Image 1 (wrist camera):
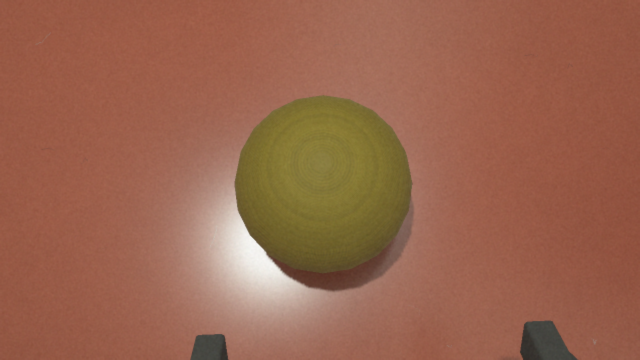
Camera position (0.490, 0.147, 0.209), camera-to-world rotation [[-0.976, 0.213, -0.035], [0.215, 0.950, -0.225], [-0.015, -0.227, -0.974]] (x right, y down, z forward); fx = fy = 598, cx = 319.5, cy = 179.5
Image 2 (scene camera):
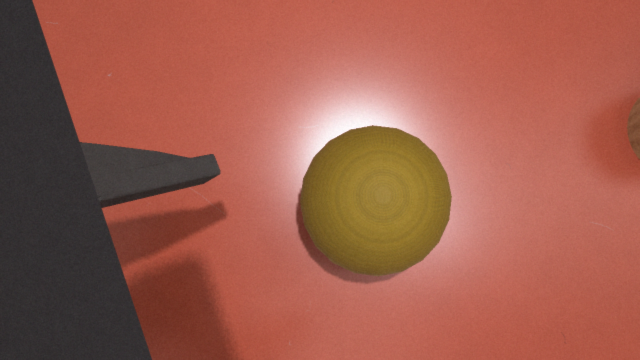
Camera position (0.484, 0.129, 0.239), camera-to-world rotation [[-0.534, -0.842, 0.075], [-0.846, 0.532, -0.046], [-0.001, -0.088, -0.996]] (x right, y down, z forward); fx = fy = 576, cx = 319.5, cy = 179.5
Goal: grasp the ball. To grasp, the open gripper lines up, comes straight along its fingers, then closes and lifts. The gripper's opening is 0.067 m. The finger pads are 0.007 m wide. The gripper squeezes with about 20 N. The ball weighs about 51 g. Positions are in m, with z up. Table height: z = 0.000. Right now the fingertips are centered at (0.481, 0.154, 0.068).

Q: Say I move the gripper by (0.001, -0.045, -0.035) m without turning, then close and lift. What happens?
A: It's held firmly, and lifts cleanly.
